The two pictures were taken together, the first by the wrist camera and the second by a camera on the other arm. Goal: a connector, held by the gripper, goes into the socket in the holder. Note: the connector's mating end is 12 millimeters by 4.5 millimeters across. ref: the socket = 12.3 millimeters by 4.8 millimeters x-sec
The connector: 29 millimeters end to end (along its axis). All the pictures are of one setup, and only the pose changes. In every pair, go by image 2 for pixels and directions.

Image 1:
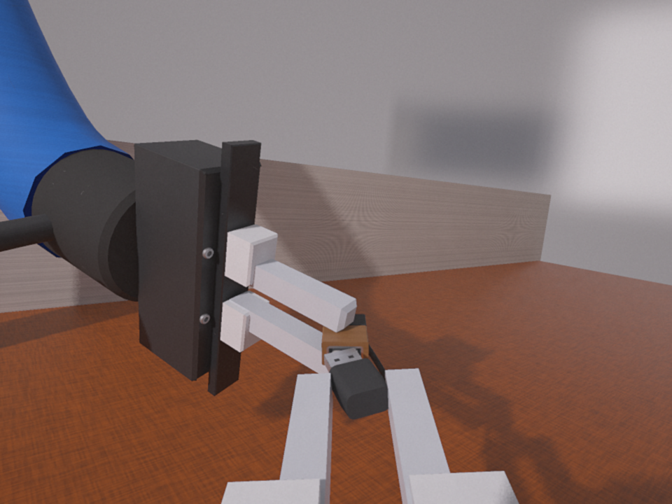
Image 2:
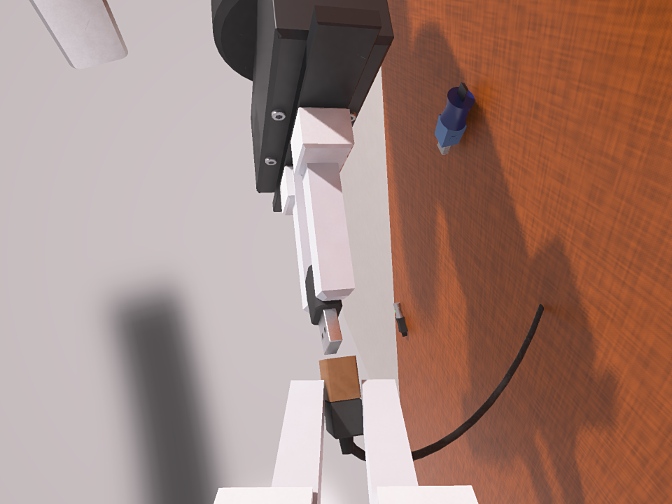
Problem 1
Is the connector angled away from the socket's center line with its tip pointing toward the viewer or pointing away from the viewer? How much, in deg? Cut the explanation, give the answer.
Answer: toward, 18 degrees
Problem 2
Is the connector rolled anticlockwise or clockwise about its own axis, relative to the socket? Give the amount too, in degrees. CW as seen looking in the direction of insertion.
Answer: anticlockwise, 4 degrees
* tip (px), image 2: (333, 348)
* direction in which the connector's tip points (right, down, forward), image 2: [0.19, 0.83, -0.53]
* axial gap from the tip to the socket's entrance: 3.4 mm

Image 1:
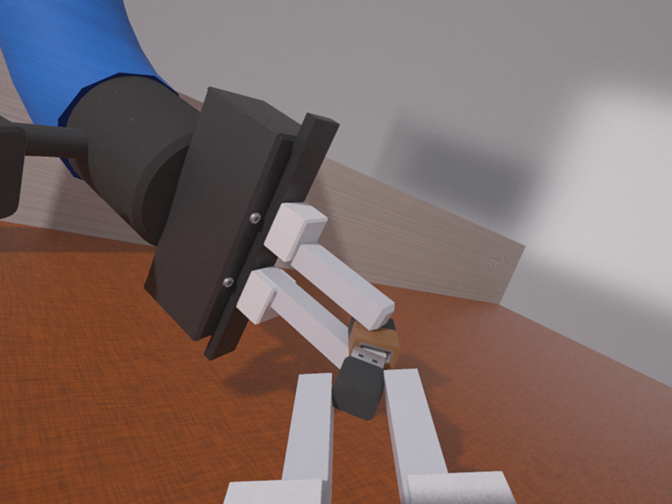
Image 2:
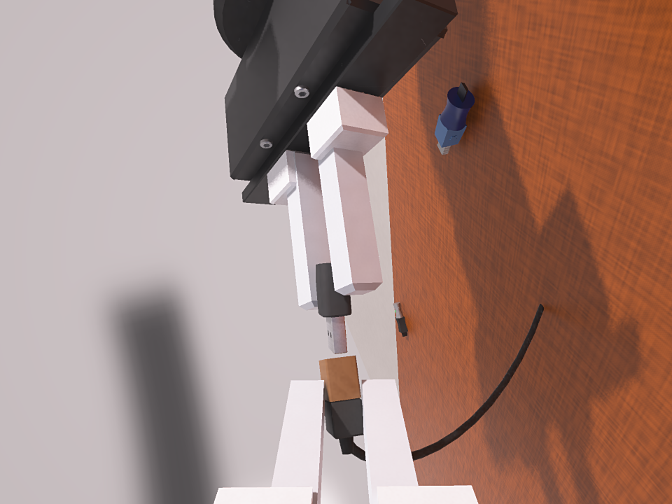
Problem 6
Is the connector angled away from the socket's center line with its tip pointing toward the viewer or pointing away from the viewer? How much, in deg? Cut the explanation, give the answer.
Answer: away, 12 degrees
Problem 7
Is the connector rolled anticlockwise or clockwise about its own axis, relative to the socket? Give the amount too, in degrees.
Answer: clockwise, 1 degree
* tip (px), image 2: (337, 350)
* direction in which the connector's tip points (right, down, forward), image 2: [0.08, 1.00, -0.04]
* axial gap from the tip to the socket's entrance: 2.4 mm

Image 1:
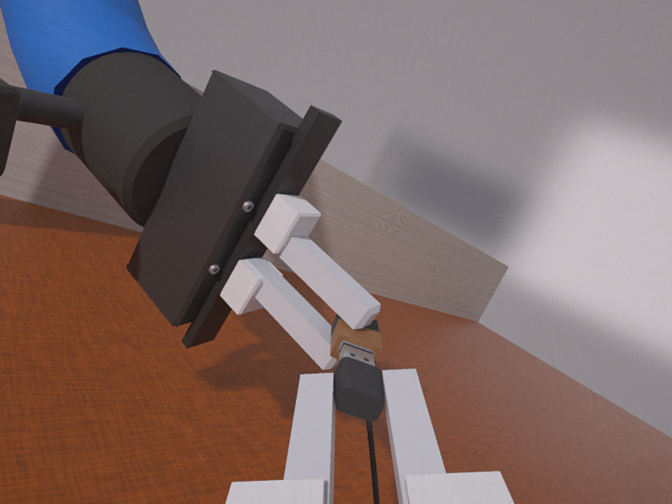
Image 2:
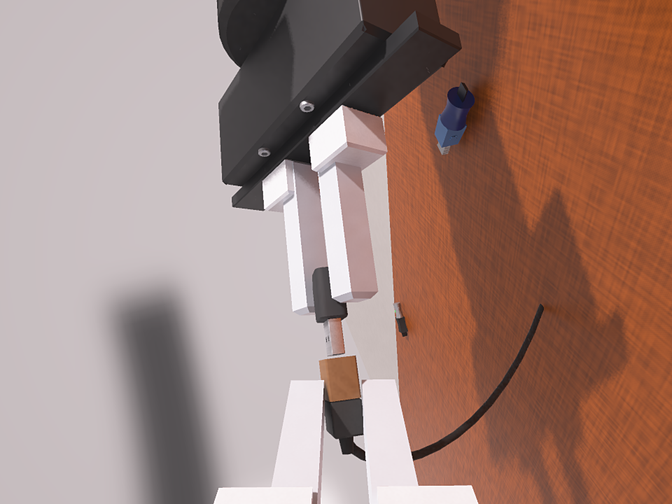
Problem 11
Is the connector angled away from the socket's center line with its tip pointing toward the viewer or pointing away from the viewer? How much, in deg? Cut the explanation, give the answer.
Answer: 0 degrees
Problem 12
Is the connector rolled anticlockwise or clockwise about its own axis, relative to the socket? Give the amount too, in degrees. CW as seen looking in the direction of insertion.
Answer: 0 degrees
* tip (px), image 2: (335, 355)
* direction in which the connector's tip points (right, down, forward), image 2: [0.12, 0.96, -0.25]
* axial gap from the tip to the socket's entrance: 1.0 mm
